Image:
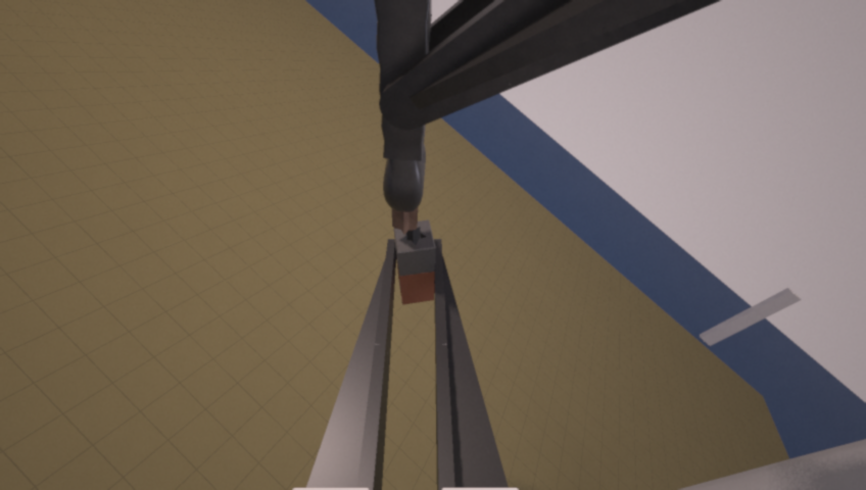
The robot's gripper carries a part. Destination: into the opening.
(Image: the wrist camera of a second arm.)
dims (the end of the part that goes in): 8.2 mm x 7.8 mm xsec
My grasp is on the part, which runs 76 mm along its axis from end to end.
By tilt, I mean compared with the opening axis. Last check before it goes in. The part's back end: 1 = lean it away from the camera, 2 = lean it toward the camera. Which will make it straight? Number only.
1
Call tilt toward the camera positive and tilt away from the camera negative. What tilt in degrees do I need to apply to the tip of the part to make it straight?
+5°
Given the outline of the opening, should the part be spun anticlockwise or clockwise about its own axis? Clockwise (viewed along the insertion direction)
Anticlockwise
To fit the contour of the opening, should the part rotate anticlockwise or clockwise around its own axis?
Anticlockwise
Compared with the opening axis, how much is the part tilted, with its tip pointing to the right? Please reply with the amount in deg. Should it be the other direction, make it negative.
-2
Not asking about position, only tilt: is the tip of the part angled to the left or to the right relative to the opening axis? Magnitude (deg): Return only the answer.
2 degrees left
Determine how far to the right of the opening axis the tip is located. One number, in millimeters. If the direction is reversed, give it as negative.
-2.8
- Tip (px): (405, 226)
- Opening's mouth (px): (413, 235)
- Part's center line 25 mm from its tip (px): (405, 171)
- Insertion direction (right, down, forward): [0.00, 0.65, 0.76]
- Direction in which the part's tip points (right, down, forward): [-0.05, 0.58, 0.81]
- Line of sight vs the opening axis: 41 degrees
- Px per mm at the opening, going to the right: 2.9
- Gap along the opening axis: 4.6 mm
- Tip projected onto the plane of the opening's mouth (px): (405, 235)
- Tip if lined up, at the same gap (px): (413, 226)
